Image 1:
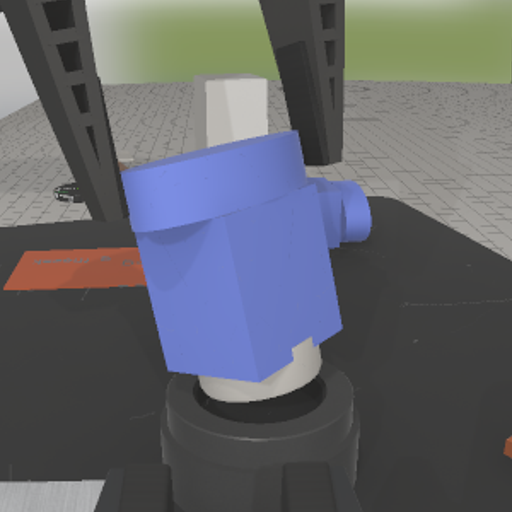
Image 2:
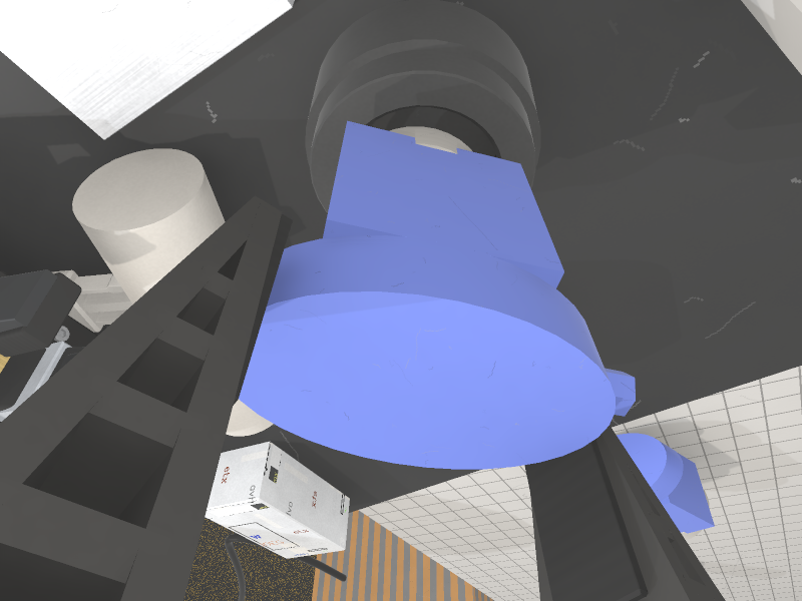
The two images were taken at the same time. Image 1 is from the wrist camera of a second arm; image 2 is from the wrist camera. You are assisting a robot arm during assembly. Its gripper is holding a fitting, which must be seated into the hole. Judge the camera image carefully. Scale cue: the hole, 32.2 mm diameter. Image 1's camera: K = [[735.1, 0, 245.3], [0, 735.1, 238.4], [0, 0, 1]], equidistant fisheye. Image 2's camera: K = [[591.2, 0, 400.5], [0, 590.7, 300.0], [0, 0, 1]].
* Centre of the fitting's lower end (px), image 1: (262,377)
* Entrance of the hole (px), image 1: (259,388)
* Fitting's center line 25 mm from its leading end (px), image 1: (241,281)
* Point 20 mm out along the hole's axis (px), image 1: (259,316)
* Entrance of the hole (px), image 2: (421,177)
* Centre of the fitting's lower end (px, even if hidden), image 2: (414,195)
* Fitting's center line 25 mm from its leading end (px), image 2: (417,259)
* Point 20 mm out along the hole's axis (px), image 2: (421,242)
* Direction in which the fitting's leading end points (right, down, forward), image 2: [0.00, -0.59, 0.81]
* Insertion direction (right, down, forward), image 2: [0.03, -0.76, 0.65]
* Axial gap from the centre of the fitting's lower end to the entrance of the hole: 0.4 cm
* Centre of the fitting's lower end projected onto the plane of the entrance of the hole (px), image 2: (414,182)
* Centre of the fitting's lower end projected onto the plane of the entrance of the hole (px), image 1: (262,392)
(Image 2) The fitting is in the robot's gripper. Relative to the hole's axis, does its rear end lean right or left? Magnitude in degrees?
2 deg right
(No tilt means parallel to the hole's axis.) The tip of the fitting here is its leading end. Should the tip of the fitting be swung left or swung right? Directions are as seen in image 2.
It should be swung right.
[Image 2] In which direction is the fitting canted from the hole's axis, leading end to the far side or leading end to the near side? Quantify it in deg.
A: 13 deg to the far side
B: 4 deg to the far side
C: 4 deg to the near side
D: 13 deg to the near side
A
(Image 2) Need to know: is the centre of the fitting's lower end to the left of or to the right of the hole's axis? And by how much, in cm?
0.2 cm left
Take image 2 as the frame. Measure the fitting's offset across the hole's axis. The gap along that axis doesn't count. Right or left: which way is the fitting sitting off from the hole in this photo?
left
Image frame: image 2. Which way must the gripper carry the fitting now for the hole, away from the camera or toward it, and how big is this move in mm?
Toward the camera, 1 mm.
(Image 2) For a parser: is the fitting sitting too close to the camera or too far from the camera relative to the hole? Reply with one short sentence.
It is too far from the camera.
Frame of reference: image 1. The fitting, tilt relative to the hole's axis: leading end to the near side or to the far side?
Near side
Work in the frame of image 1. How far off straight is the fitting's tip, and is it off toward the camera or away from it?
7°, toward the camera
